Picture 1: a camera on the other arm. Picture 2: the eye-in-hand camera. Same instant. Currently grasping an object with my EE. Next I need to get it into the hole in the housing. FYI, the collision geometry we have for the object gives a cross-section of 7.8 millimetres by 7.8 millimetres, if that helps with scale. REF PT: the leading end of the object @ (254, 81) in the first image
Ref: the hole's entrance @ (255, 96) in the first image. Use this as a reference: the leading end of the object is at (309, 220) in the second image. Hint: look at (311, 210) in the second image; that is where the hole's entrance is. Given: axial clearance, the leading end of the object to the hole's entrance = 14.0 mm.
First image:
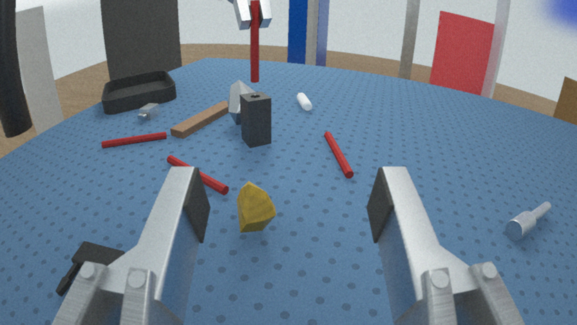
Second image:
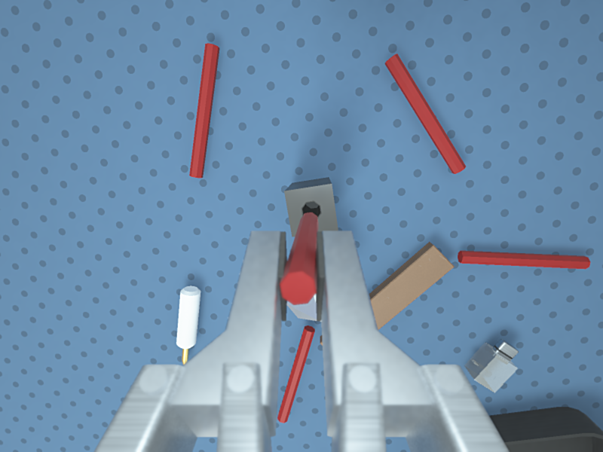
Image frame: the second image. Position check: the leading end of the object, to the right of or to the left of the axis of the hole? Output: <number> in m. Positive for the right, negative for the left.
-0.0005
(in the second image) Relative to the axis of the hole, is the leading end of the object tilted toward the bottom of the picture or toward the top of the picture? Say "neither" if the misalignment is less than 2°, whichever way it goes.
neither
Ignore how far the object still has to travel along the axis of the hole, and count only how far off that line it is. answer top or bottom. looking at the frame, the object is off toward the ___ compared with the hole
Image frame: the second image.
bottom
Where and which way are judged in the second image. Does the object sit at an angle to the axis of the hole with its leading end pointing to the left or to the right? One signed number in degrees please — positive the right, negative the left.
0
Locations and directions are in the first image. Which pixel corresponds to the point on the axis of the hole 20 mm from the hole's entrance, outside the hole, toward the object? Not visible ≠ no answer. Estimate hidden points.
(254, 76)
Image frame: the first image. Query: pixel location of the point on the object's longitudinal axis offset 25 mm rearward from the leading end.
(254, 56)
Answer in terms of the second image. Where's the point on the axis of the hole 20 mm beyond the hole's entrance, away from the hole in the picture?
(310, 218)
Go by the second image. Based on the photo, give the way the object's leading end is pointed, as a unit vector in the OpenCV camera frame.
[0.06, -0.21, 0.98]
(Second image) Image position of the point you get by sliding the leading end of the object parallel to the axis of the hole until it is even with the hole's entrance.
(310, 215)
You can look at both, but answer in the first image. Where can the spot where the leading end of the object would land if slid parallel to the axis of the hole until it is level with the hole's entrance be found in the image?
(255, 95)
